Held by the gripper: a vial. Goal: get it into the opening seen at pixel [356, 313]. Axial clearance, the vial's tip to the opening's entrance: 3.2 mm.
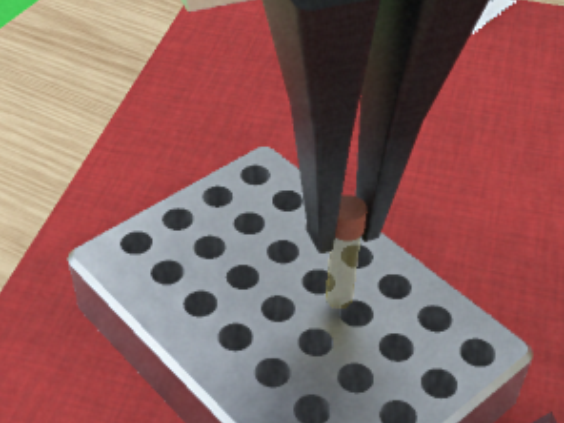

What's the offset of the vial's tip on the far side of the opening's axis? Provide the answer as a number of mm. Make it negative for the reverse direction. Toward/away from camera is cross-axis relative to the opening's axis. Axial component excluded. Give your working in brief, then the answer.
Lower end at x=339, y=299, opening at x=356, y=313
Gap along the axis ≈ 3.2 mm
Pushed straight in, it lands at x=338, y=306
Its miss has a component of 4.9 px away from the camera
Scale that way ≈ 2.54 px/mm
Offset = 4.9 / 2.54 = 1.9 mm
Final answer: 1.9
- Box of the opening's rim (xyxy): [339, 300, 373, 327]
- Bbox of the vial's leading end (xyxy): [327, 290, 351, 308]
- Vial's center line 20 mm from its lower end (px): x=343, y=254
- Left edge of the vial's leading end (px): x=327, y=298
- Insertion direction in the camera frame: [-0.01, 0.68, 0.74]
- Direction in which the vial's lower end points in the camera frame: [-0.01, 0.68, 0.74]
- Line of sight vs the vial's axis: 40°
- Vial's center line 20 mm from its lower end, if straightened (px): x=343, y=254
